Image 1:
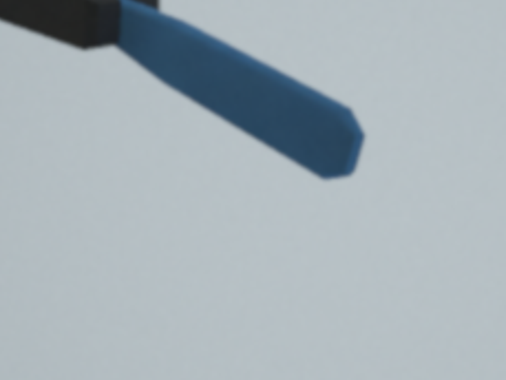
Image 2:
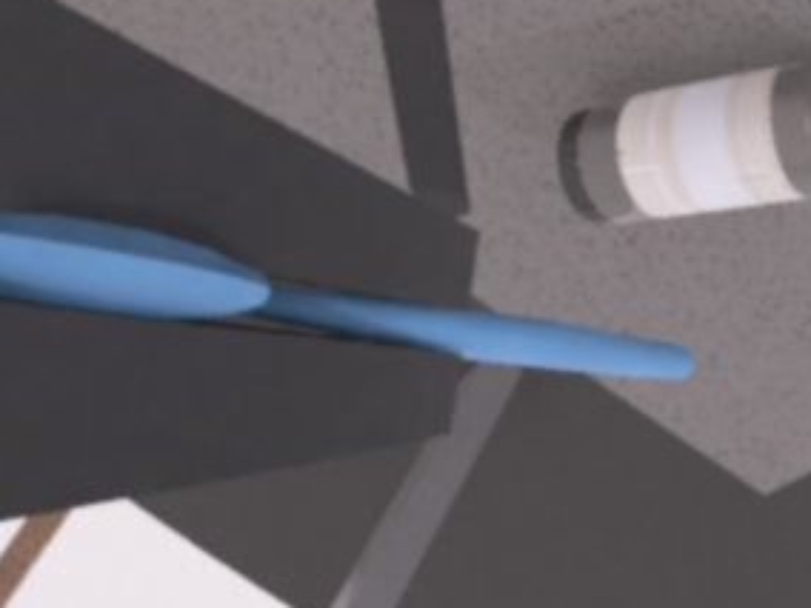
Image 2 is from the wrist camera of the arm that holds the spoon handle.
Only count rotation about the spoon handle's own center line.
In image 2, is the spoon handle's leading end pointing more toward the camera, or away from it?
Away

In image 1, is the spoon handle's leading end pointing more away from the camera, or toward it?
Toward
